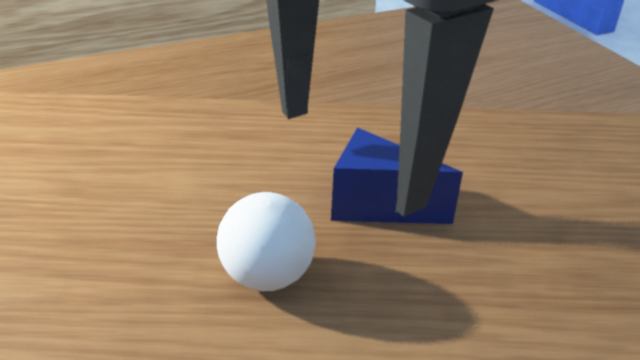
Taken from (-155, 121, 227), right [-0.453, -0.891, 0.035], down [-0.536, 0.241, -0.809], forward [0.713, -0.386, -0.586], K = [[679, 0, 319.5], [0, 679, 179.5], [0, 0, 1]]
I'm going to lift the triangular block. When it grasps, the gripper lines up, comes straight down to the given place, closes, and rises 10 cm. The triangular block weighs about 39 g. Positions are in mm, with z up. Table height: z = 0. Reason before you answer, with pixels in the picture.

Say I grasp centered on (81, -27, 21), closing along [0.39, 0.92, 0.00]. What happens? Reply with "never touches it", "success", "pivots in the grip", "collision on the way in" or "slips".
Open fingertips: (268, 190) and (438, 188)
Their height above the table: 21 mm
Way in: a finger hits the triangular block at (443, 171).
Answer: collision on the way in
